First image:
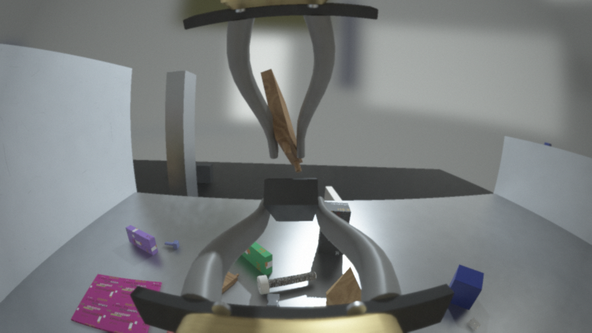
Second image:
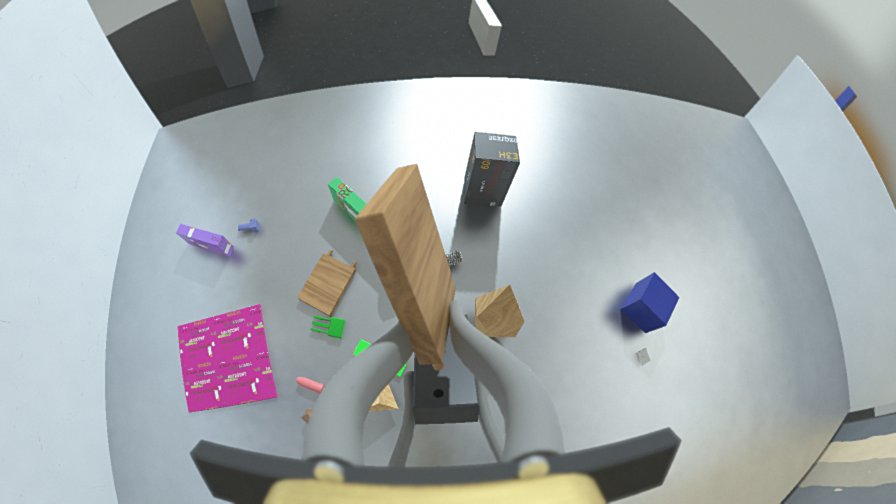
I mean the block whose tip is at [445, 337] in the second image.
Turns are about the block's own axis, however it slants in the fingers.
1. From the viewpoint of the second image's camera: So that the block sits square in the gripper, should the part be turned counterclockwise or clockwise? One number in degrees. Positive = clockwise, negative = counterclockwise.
-10.2
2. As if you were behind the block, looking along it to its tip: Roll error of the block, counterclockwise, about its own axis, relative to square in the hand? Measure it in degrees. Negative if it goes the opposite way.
-10.2
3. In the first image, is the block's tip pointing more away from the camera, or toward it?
Toward
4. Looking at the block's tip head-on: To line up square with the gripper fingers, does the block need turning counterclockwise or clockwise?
Clockwise
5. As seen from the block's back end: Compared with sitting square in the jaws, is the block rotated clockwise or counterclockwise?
Clockwise
